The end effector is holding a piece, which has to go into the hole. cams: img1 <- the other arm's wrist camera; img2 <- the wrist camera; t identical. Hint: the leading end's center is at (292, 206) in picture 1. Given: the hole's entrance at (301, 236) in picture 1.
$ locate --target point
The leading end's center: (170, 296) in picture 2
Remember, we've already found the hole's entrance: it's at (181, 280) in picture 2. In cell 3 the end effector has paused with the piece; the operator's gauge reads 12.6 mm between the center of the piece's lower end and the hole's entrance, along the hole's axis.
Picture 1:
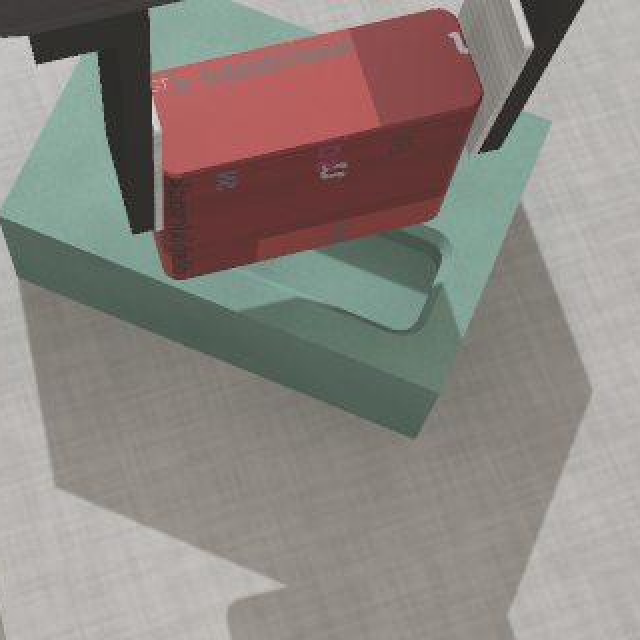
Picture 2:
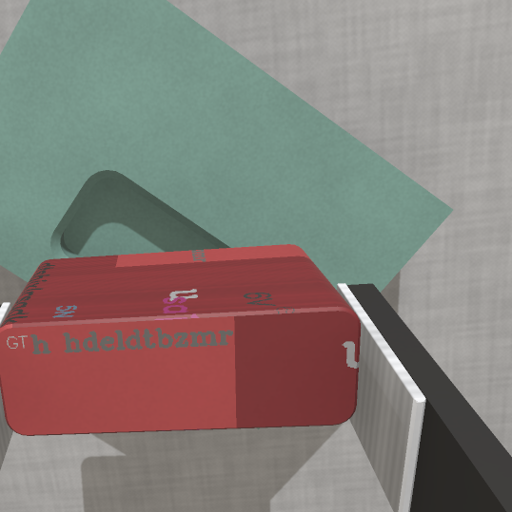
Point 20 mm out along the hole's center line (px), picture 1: (310, 186)
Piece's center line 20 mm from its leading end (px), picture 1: (300, 150)
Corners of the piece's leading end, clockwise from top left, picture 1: (144, 196), (412, 133), (441, 217), (168, 282)
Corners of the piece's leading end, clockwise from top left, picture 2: (37, 261), (303, 244), (302, 331), (47, 344)
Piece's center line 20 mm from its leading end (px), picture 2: (171, 332)
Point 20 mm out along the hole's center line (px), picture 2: (184, 310)
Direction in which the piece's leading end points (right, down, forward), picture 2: [0.08, -0.34, 0.94]
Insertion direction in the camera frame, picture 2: [0.08, -0.34, 0.94]
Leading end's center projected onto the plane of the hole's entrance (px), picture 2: (169, 279)
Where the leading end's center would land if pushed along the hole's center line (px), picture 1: (288, 237)

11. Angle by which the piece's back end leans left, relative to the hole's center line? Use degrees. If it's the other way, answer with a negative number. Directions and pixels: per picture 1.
0

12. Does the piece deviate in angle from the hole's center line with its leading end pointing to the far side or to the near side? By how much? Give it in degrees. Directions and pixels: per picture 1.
0°

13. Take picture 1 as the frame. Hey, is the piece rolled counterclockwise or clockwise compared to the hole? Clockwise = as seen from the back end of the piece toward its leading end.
Counterclockwise

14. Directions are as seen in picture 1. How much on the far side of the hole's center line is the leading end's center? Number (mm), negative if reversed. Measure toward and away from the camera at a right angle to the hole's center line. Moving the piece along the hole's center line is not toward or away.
-0.7

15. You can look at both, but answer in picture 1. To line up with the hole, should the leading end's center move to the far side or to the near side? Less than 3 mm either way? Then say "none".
none

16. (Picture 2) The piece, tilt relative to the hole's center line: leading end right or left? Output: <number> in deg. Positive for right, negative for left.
0
